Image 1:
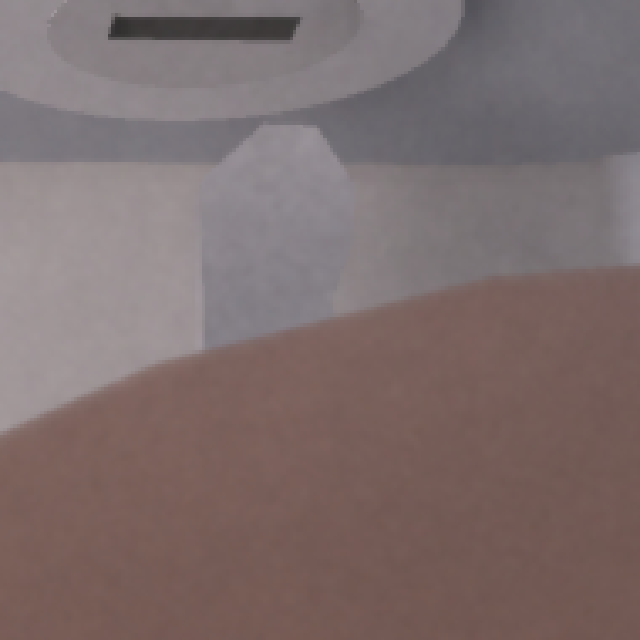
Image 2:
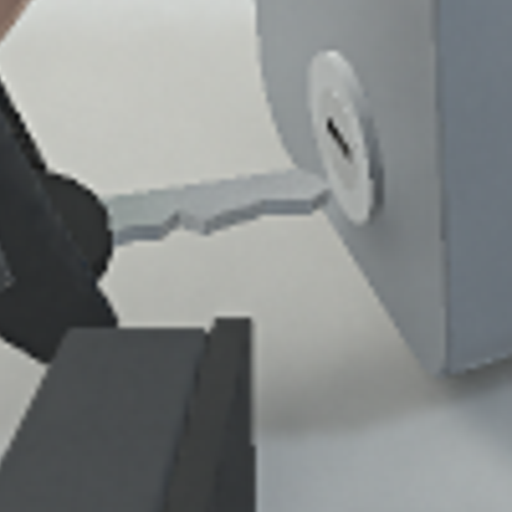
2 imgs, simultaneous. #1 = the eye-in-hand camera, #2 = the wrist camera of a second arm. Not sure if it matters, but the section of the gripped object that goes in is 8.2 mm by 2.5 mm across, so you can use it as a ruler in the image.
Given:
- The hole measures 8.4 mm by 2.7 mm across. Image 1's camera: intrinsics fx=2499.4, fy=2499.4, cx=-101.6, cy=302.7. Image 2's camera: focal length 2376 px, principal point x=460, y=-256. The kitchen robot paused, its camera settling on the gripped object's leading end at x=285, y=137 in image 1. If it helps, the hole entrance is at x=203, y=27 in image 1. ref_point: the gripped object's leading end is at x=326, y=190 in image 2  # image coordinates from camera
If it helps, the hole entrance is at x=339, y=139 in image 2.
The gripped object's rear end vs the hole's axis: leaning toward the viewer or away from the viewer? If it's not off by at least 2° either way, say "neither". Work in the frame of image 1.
Toward
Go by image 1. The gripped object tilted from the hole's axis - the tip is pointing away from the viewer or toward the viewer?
Away
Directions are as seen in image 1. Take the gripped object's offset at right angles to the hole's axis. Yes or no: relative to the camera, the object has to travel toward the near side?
Yes
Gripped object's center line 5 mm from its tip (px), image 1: x=287, y=234
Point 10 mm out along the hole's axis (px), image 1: x=211, y=237
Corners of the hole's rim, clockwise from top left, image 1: x=113, y=14, x=301, y=16, x=291, y=40, x=107, y=39
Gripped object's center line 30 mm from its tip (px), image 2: x=103, y=224
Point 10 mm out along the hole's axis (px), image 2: x=268, y=158
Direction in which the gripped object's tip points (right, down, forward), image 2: [0.93, -0.08, 0.35]
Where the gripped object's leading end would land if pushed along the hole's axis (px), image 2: x=352, y=183
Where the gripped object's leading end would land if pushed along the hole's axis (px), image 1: x=282, y=65
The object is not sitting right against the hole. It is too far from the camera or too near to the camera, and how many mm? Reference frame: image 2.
Too near to the camera, by 0.8 mm.
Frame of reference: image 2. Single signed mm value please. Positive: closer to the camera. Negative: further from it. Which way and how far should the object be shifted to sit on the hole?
-0.8
